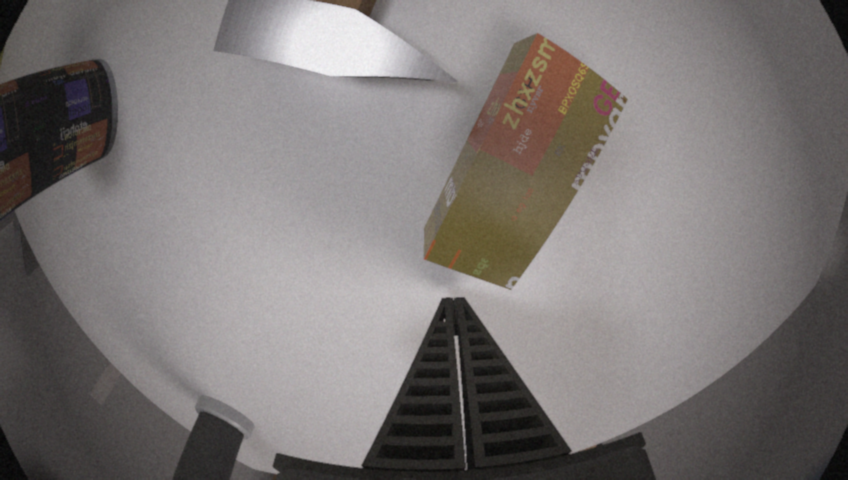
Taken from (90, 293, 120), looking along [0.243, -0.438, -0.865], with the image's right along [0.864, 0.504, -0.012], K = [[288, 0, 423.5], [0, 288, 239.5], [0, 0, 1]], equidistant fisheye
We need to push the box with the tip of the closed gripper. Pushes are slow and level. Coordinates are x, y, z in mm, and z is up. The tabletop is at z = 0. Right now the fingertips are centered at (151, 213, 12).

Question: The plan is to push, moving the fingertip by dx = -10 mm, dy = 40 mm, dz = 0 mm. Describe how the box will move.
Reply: It slides along with almost no turn.

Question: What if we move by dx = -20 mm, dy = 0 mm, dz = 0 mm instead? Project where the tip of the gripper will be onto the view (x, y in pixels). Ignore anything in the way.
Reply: (417, 288)
